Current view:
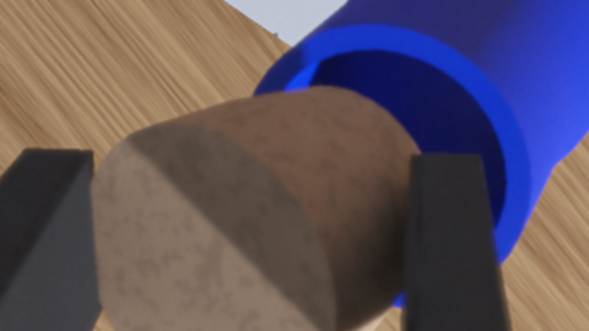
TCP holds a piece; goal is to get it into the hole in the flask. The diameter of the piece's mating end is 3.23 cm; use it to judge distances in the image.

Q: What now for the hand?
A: Tilt the piece's back end 15.1° right, pivoting on its leading end. Shift the piece 3 mm right. Then push it straight in.
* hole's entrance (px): (382, 171)
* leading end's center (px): (340, 194)
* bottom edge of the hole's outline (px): (384, 285)
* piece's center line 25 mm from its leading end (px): (212, 269)
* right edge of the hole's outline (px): (507, 183)
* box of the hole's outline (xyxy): [262, 49, 506, 286]
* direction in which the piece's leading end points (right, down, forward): [0.49, -0.29, 0.82]
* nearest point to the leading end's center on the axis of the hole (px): (363, 195)
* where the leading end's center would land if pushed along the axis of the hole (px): (359, 169)
